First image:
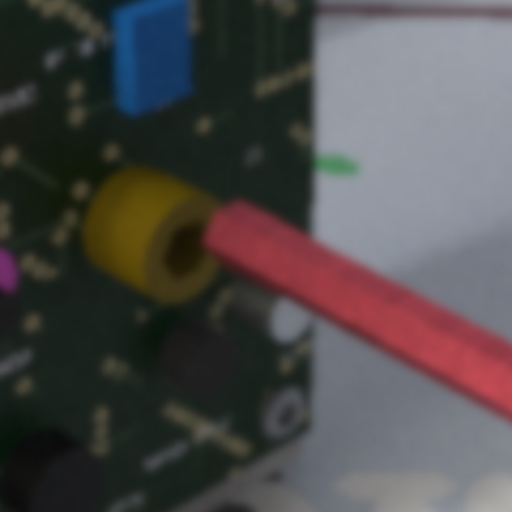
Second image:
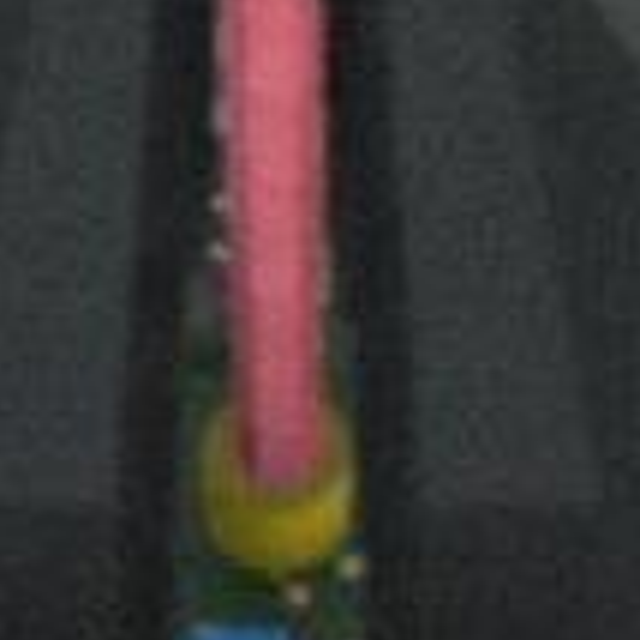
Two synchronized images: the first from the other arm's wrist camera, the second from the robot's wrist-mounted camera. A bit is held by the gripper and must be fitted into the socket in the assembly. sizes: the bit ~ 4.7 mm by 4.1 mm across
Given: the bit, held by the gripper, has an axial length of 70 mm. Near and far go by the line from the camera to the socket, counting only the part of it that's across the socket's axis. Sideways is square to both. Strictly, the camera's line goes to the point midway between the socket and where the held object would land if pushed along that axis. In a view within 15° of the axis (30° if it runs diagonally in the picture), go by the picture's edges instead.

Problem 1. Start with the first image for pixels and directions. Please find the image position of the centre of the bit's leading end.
(224, 229)
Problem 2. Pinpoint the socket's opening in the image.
(187, 249)
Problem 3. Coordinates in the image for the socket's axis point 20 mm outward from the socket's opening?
(383, 352)
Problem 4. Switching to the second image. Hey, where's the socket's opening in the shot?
(277, 448)
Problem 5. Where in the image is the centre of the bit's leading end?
(278, 458)
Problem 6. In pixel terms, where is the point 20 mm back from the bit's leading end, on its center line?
(275, 234)
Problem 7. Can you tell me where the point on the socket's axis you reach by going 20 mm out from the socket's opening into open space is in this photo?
(277, 240)
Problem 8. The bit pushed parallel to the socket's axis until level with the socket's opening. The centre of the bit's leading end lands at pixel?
(278, 498)
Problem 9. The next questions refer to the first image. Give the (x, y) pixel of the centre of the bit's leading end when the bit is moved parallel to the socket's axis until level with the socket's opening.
(185, 209)
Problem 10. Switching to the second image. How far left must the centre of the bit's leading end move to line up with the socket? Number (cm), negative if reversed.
0.01
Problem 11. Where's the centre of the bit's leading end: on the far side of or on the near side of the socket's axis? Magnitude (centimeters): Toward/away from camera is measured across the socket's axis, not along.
0.35 cm to the near side
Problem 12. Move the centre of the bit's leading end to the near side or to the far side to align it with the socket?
Far side
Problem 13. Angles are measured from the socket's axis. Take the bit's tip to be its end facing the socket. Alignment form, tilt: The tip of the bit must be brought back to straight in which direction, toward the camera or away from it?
The tip must be brought back 2° away from the camera.
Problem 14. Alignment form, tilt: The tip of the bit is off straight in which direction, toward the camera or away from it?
The tip is off straight by 2° toward the camera.
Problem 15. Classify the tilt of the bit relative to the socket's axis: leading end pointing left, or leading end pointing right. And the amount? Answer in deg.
1° right
